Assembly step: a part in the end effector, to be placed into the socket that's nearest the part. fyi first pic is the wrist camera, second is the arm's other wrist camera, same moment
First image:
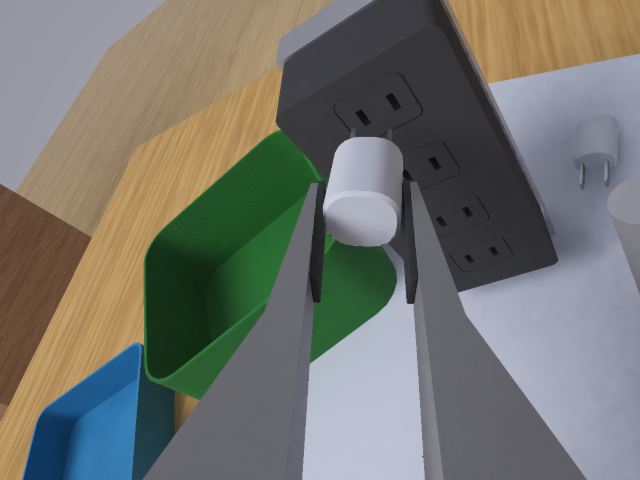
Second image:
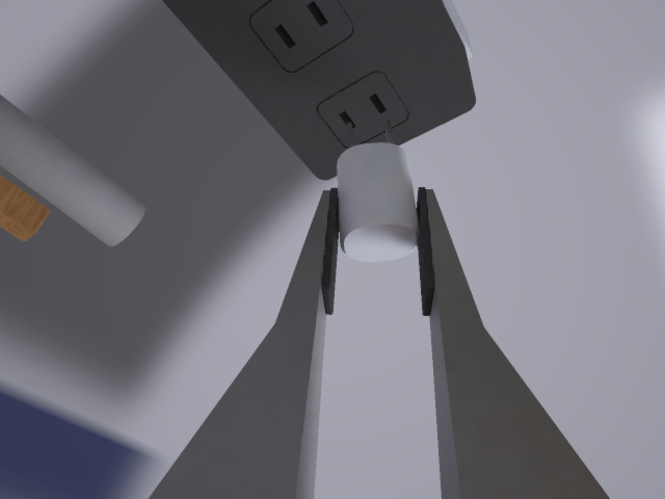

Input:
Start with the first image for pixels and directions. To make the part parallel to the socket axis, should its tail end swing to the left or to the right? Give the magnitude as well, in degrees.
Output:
5° right

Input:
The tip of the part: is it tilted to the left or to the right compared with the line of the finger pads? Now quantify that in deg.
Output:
4° right

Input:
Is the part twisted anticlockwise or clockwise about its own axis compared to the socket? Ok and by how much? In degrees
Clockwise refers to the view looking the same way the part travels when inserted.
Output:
31° clockwise

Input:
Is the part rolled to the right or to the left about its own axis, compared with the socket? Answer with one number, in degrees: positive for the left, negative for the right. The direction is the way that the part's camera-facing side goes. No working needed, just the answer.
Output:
-31

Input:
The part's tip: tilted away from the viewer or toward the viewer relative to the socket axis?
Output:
away

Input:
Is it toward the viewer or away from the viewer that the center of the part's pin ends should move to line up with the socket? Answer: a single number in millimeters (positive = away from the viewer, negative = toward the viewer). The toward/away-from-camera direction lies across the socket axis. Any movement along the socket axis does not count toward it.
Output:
-1.7
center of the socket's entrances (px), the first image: (378, 110)
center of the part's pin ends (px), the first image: (371, 136)
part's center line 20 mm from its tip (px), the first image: (367, 168)
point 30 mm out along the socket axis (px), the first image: (382, 166)
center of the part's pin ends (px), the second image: (368, 127)
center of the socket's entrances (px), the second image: (362, 112)
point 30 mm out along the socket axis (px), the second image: (358, 164)
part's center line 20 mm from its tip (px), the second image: (373, 172)
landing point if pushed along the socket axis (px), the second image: (370, 107)
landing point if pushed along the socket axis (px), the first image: (370, 114)

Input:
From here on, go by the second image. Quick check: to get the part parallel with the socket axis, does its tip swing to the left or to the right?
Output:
right

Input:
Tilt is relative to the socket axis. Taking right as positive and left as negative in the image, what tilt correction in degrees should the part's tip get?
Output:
7°

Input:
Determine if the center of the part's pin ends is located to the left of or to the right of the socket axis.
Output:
right

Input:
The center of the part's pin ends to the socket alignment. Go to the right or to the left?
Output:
left
